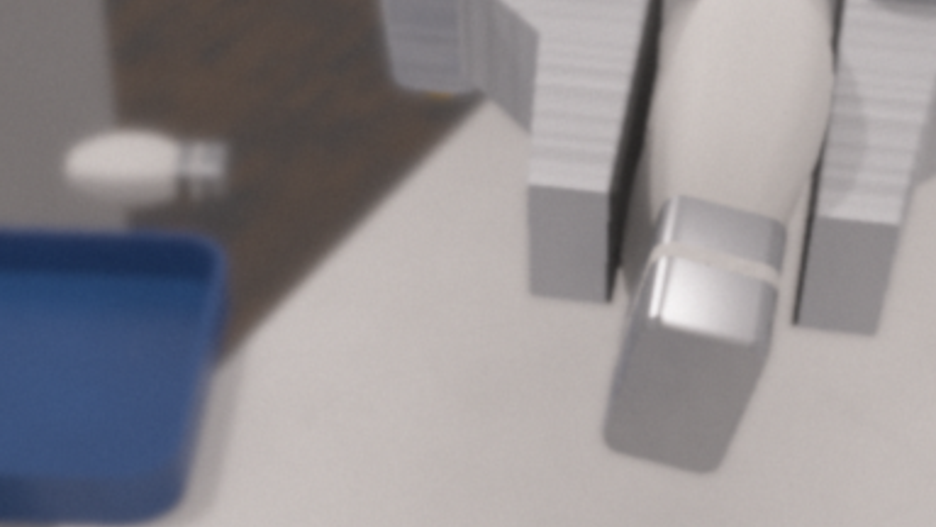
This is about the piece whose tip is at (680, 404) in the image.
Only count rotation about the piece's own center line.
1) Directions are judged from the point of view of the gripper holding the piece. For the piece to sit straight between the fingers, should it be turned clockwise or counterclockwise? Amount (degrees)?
clockwise, 11.2°
